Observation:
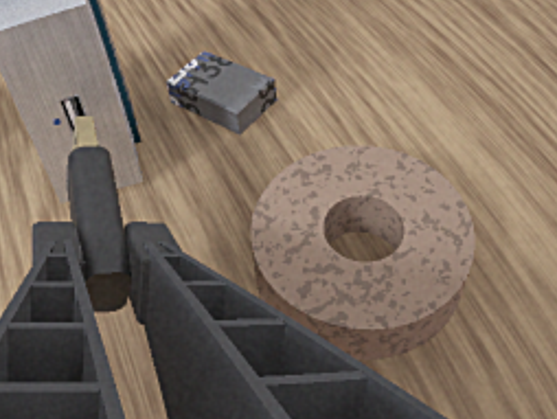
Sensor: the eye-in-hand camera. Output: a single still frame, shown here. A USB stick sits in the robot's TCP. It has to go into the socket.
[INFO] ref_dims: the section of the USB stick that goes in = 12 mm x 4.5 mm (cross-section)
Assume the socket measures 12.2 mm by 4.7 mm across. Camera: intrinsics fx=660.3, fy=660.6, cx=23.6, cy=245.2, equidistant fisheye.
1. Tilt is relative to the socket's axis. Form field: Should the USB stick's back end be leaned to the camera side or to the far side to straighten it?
The back end should be leaned 3° to the camera side.
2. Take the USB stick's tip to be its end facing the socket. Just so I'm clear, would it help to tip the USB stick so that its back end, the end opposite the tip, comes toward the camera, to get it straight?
Yes
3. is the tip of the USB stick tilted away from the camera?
no
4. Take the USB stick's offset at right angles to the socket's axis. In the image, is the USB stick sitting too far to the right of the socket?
Yes
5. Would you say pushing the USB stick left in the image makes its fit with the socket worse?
No
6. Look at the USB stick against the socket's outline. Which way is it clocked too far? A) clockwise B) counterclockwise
A
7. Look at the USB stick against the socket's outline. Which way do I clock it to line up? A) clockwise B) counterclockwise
B
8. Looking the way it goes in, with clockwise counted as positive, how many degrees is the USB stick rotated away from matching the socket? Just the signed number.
+20
